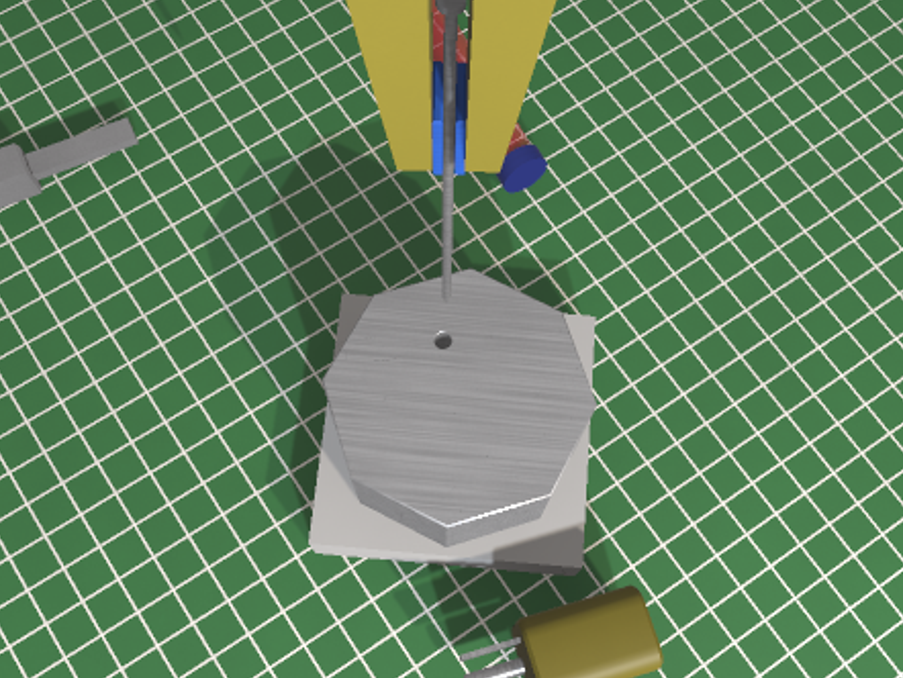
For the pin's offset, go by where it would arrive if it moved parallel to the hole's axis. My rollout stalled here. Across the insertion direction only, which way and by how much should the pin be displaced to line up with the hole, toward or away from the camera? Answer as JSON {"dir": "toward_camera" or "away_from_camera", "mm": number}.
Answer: {"dir": "away_from_camera", "mm": 8.4}

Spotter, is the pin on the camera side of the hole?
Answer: Yes

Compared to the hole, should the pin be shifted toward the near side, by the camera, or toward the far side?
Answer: Toward the far side, 8.4 mm.

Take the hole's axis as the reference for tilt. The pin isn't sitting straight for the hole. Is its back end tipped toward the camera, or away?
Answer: Away

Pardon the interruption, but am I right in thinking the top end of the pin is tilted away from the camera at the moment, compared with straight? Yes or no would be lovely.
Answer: Yes
